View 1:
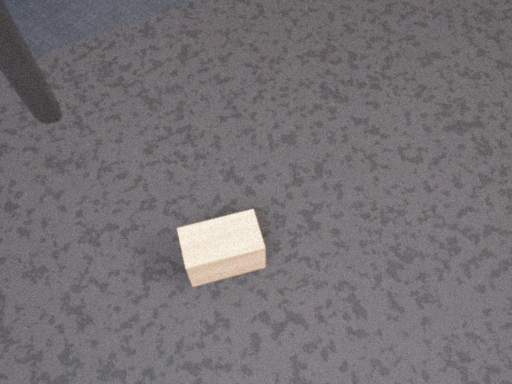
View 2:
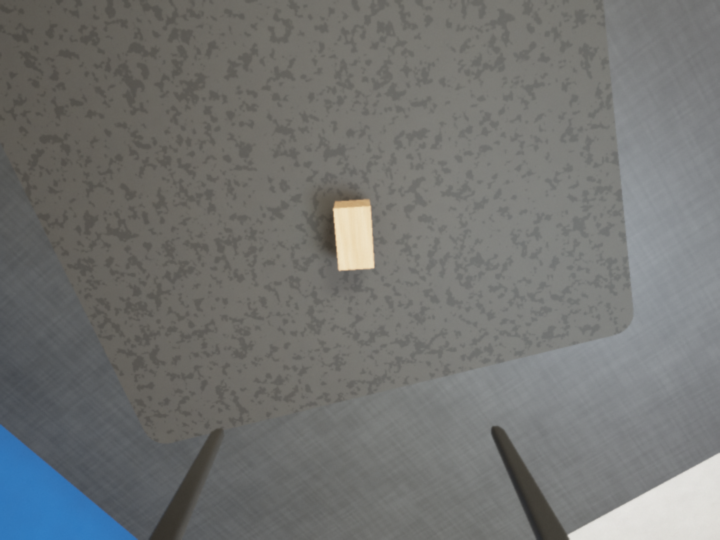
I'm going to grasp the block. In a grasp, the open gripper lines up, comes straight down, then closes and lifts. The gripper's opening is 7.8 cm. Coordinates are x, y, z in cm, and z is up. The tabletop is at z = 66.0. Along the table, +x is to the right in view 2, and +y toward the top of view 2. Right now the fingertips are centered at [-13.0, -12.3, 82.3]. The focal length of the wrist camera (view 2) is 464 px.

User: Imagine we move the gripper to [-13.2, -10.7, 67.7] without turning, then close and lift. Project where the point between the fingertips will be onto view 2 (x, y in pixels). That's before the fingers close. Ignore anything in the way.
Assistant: [352, 247]

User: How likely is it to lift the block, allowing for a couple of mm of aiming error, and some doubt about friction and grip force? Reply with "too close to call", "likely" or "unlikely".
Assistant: likely
